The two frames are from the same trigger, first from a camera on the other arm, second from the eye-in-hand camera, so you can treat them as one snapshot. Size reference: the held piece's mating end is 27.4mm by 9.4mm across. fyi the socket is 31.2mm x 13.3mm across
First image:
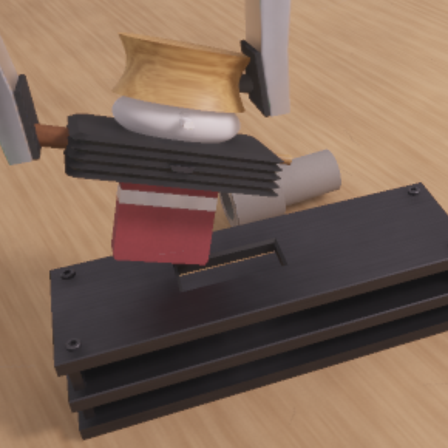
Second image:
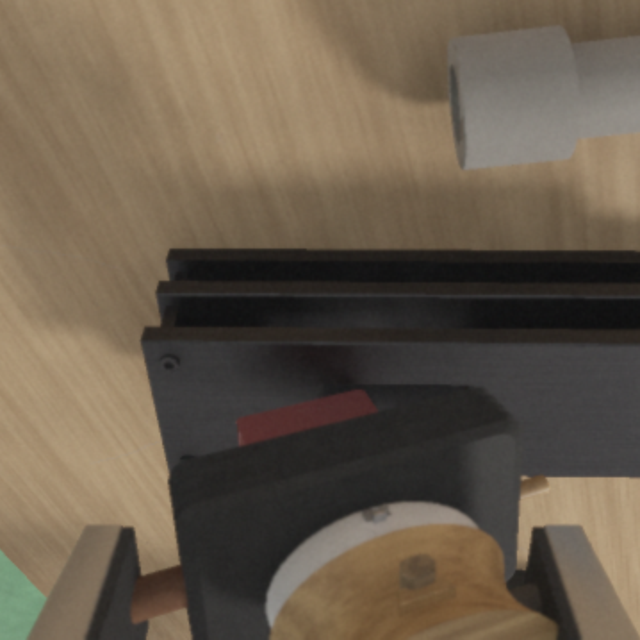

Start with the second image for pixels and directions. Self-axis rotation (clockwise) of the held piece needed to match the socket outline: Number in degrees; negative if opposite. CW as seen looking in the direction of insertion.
0
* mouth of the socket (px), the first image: (229, 263)
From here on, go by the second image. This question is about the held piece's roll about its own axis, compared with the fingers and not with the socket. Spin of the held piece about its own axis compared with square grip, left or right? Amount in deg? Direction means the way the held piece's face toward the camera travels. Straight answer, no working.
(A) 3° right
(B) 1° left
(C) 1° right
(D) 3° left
D
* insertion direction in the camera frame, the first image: [0.03, 0.82, 0.58]
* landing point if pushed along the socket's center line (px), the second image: (302, 397)
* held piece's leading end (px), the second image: (301, 421)
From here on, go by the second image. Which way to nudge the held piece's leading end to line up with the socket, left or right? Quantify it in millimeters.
19.9 mm right
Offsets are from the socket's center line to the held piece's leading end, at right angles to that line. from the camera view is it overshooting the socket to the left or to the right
to the left
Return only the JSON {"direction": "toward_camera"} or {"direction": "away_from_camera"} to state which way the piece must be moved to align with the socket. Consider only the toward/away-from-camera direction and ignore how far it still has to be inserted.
{"direction": "away_from_camera"}
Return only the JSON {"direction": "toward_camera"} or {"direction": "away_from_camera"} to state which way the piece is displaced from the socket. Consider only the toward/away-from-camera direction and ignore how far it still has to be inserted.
{"direction": "toward_camera"}
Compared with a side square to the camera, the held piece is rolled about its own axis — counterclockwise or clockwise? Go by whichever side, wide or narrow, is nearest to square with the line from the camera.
clockwise
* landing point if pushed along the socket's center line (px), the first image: (163, 273)
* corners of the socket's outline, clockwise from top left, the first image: (176, 264), (273, 240), (284, 263), (182, 289)
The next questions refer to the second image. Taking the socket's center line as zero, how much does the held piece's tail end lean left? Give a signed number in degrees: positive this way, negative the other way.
-20
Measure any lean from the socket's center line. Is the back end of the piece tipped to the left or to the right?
right
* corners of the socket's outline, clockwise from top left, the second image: (323, 387), (469, 388), (463, 428), (323, 427)
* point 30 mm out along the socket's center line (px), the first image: (215, 182)
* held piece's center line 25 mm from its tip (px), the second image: (341, 501)
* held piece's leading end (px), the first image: (159, 257)
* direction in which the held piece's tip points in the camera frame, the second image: [-0.33, -0.31, 0.89]
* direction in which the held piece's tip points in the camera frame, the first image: [-0.19, 0.95, 0.23]
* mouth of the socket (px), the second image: (394, 408)
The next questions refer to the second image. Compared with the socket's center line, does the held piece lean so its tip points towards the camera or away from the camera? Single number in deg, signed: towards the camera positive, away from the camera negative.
-16
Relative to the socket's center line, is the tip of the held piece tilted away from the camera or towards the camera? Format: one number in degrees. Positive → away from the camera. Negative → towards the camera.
16
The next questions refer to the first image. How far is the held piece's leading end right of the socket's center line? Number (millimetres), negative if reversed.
-20.1
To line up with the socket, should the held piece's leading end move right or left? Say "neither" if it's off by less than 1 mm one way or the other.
right
